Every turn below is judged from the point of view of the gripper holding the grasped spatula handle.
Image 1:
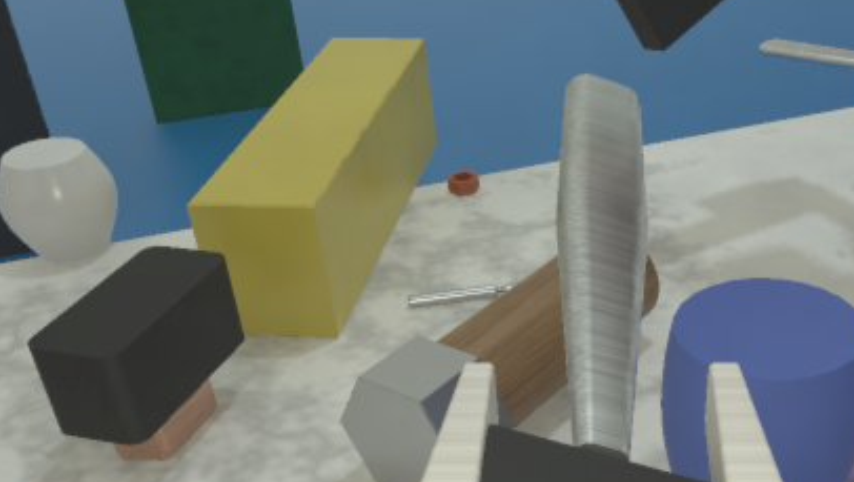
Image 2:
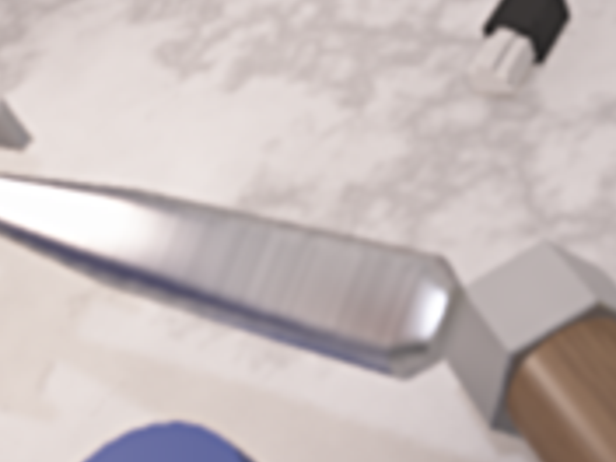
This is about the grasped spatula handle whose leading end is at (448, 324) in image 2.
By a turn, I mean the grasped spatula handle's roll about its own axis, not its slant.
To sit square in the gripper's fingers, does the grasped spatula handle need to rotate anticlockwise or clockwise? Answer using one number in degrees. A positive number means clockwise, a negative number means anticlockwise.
-19

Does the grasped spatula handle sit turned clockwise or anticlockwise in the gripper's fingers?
Clockwise

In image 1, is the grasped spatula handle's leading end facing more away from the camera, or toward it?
Away
